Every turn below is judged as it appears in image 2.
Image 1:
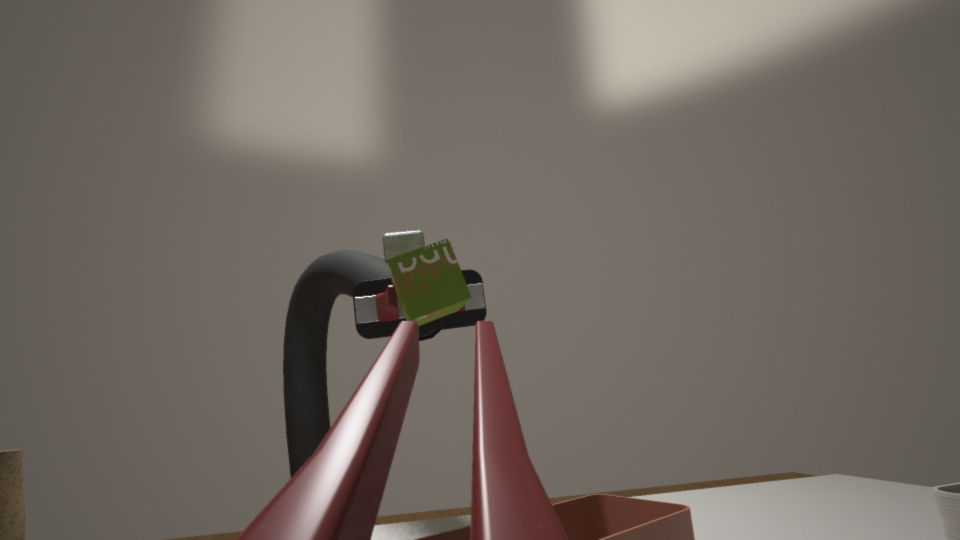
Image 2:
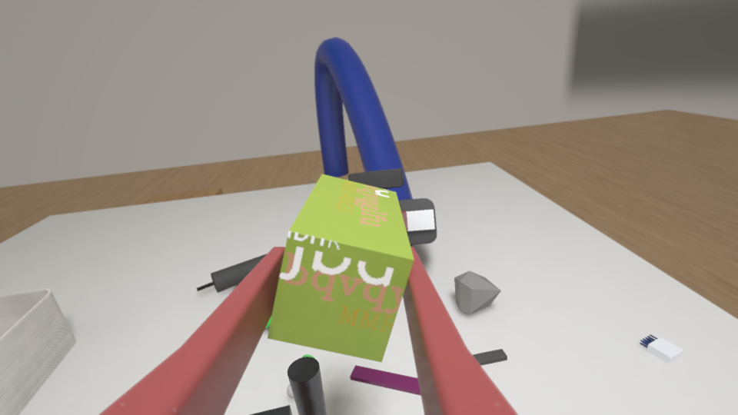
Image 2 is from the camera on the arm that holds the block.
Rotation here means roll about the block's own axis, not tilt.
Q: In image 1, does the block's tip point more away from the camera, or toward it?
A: Toward

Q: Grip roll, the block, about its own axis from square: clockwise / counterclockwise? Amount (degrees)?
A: Clockwise, 14.0°

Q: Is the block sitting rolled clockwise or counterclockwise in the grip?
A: Clockwise
